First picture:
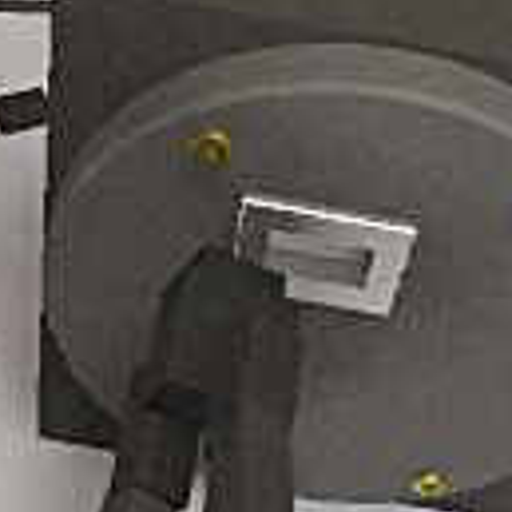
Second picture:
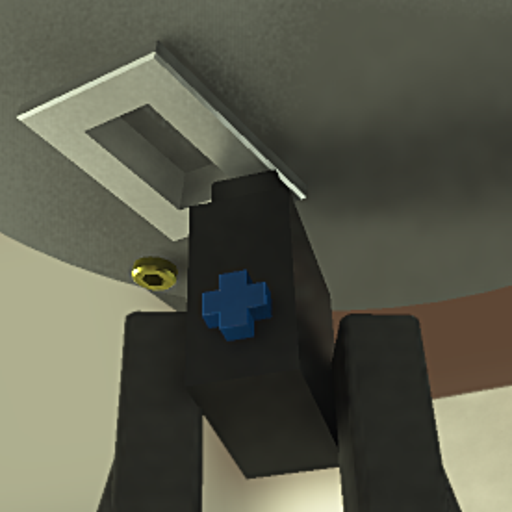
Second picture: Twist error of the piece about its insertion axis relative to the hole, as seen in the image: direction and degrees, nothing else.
clockwise 19°
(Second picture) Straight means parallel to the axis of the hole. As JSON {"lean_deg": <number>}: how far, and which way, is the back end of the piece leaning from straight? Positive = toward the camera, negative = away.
{"lean_deg": 6}
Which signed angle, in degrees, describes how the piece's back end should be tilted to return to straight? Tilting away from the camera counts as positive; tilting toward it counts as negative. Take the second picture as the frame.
+6°
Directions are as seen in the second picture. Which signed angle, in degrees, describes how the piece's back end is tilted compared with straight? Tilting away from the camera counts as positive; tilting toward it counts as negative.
-6°
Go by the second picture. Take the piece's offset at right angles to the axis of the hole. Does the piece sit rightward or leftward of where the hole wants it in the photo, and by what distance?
Rightward, 12.7 mm
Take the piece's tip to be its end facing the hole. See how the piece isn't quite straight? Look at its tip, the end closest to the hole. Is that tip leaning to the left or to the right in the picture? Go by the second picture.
Left
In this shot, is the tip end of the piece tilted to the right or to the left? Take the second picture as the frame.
It's tilted to the left.
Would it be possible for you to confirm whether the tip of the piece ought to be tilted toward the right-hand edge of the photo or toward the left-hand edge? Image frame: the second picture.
It ought to be tilted toward the right-hand edge.
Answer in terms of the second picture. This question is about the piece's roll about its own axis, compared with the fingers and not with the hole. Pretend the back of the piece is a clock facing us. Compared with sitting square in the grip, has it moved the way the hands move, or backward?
It has moved backward, 18°.
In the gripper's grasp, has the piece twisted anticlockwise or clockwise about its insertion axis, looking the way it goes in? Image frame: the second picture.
Anticlockwise
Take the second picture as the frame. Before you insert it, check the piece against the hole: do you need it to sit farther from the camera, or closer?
Closer
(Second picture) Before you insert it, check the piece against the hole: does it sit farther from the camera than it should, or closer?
Farther
